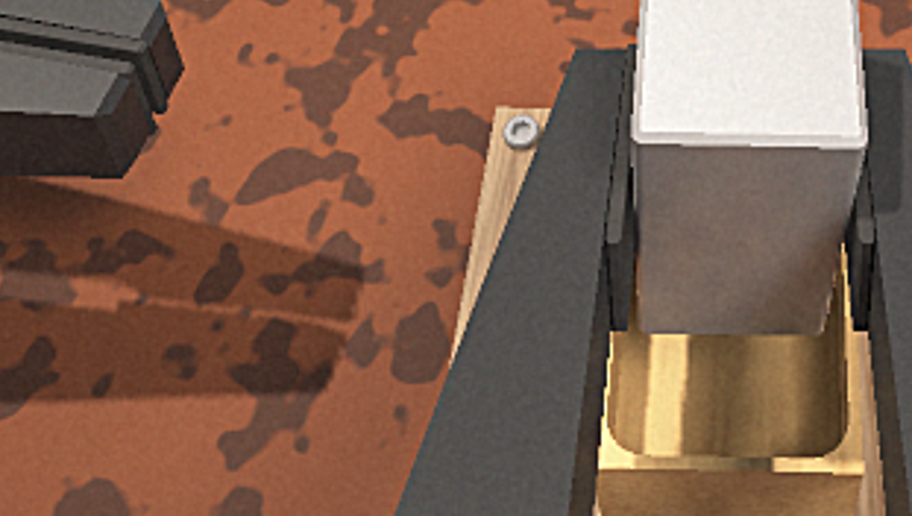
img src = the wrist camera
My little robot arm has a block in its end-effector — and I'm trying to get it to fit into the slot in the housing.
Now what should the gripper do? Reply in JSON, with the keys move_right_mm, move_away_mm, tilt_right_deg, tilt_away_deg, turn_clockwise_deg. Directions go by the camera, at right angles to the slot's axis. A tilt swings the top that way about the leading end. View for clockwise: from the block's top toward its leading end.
{"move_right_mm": -0.4, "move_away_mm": -7.6, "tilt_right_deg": -2, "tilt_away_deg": 0, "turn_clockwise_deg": 1}
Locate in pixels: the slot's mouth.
[729, 332]
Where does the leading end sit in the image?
[731, 248]
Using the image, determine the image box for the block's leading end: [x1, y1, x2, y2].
[644, 170, 817, 332]
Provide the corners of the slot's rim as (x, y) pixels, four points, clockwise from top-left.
[623, 220], [842, 224], [850, 459], [602, 454]
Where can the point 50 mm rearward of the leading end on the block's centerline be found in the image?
[749, 47]
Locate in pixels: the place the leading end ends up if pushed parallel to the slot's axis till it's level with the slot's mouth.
[731, 279]
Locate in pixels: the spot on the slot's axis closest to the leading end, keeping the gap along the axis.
[729, 301]
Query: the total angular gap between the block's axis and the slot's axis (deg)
3°
